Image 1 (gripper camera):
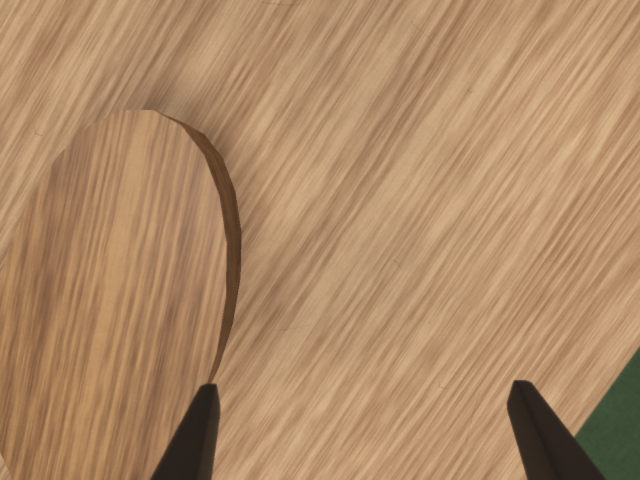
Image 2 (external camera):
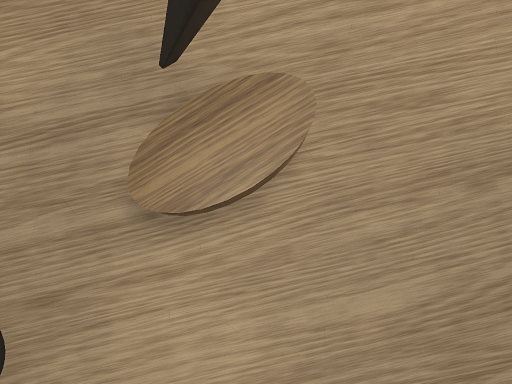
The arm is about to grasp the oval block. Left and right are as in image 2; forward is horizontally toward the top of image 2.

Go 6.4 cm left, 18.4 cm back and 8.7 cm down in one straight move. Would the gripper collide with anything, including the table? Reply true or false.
true
